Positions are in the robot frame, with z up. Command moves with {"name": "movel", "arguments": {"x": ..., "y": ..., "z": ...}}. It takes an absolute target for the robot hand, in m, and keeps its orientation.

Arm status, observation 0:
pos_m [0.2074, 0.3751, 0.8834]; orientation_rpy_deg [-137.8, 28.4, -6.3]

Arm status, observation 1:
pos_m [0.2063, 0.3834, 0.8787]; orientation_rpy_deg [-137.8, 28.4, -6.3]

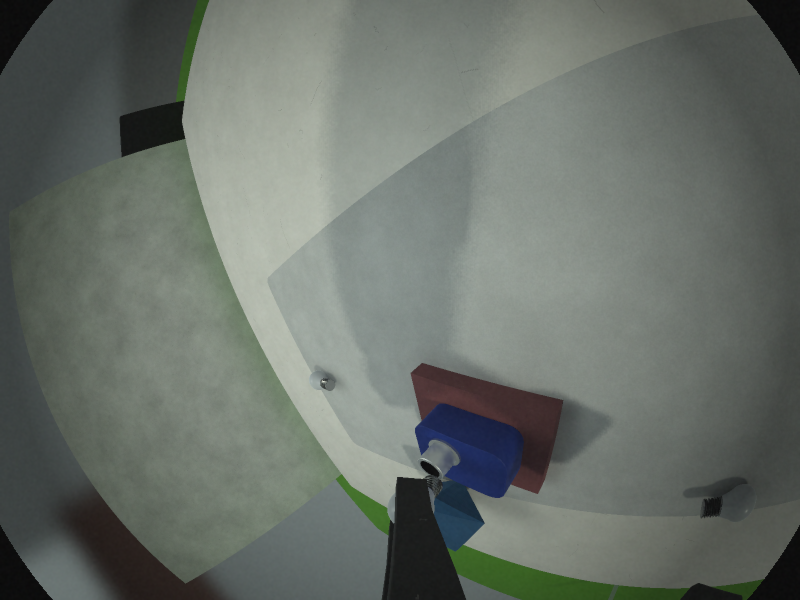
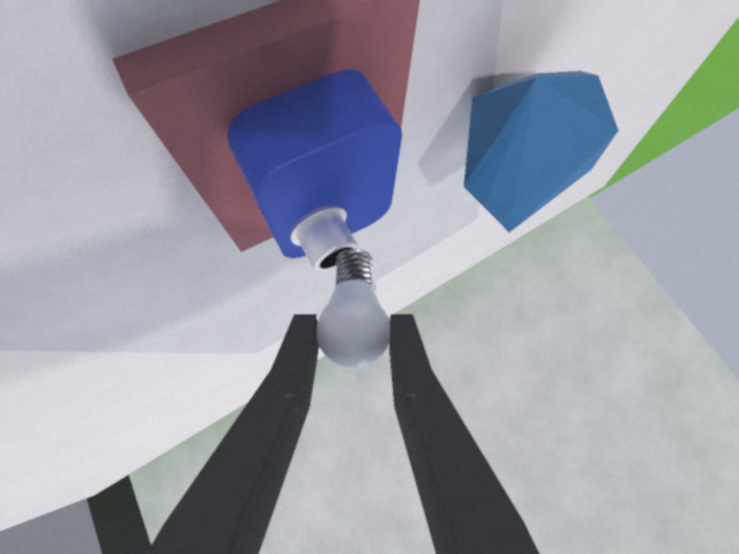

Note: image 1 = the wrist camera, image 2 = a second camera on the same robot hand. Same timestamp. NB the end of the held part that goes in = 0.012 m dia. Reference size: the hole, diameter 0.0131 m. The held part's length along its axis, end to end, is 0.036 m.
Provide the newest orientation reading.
[-137.8, 28.4, -6.3]
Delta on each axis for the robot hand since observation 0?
[-0.0011, 0.0083, -0.0047]
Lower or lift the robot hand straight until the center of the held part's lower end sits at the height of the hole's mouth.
{"name": "movel", "arguments": {"x": 0.2063, "y": 0.3834, "z": 0.8738}}
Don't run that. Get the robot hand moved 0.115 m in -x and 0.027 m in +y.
{"name": "movel", "arguments": {"x": 0.0913, "y": 0.4104, "z": 0.8787}}
